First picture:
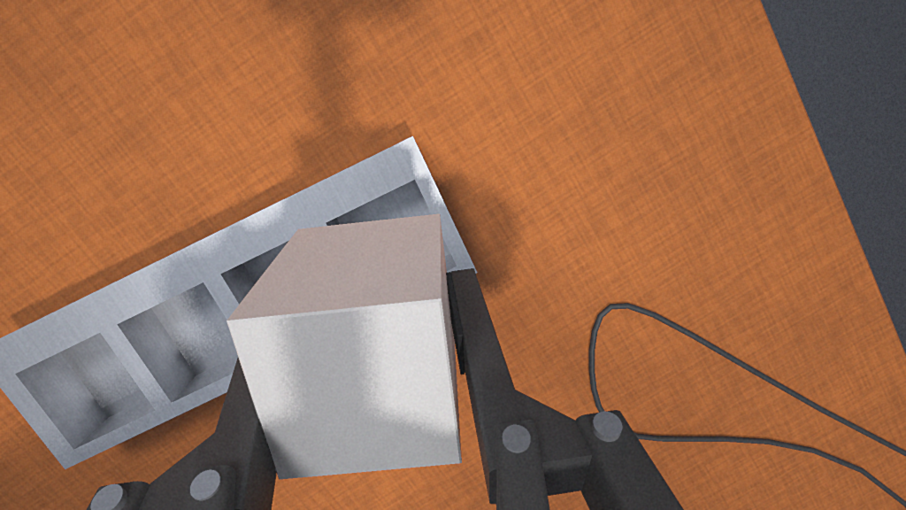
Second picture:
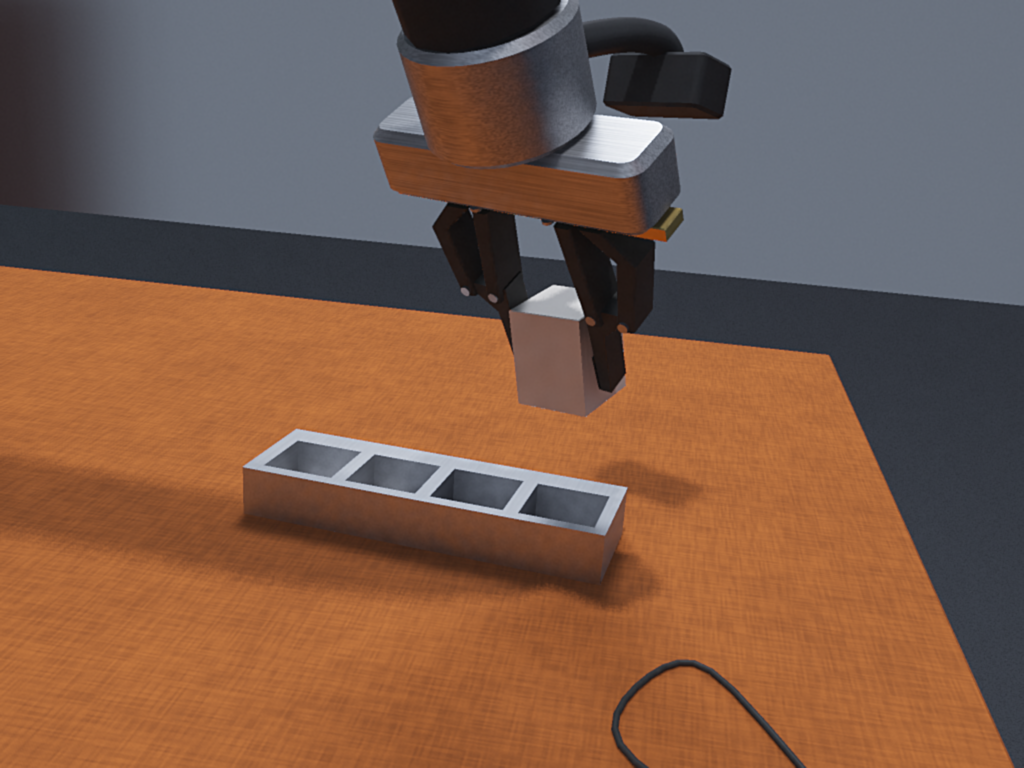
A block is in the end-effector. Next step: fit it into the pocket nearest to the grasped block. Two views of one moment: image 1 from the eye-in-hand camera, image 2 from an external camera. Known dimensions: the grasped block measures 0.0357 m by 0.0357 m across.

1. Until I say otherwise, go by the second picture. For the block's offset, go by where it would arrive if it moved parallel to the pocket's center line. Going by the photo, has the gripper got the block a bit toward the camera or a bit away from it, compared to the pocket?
A bit away from the camera, 1.5 mm.
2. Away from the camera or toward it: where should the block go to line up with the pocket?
Toward it
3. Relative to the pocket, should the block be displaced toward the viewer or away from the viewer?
Toward the viewer
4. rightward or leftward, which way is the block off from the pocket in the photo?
leftward
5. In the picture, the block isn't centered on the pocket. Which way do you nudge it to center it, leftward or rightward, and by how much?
Rightward, 1.1 mm
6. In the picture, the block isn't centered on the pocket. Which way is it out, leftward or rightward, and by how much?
Leftward, 1.1 mm
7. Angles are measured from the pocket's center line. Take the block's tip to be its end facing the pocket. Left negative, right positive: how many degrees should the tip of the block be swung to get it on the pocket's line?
-8.8°
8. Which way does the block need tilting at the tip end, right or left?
Left
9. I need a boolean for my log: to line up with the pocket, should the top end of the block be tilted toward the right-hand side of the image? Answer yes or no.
yes
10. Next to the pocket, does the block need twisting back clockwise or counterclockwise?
counterclockwise
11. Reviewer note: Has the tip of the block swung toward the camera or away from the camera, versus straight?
The tip has swung 5.8° away from the camera.
